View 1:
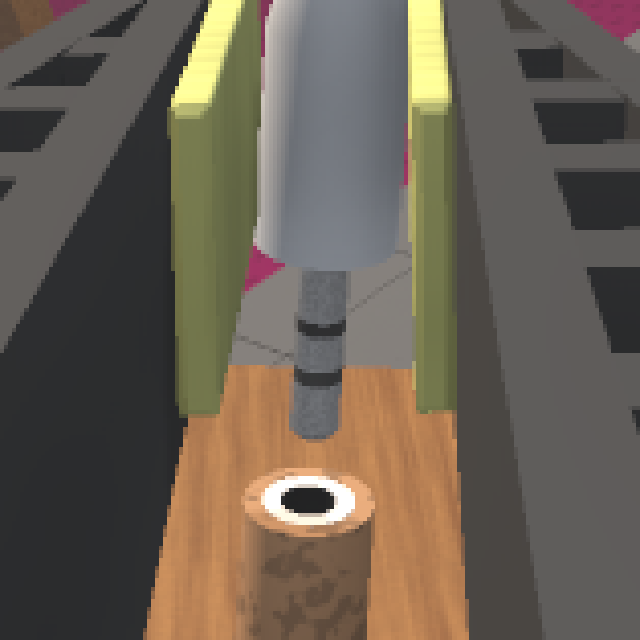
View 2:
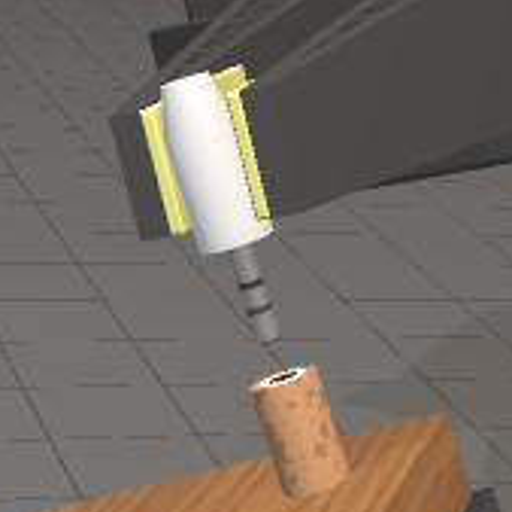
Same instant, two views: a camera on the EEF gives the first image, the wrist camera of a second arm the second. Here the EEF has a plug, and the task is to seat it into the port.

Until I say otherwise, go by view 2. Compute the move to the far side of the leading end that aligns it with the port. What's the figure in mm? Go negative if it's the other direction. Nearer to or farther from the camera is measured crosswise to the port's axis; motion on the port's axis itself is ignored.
-0.1
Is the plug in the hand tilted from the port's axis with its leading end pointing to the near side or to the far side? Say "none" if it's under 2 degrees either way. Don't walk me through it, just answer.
none
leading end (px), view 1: (314, 432)
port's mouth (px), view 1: (309, 500)
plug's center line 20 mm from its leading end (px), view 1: (331, 157)
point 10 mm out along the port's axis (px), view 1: (317, 366)
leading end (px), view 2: (270, 341)
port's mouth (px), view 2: (282, 378)
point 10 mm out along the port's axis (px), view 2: (259, 306)
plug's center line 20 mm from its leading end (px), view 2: (223, 197)
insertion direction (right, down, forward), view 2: [0.30, 0.94, 0.14]
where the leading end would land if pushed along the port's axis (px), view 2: (282, 377)
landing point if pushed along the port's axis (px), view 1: (309, 501)
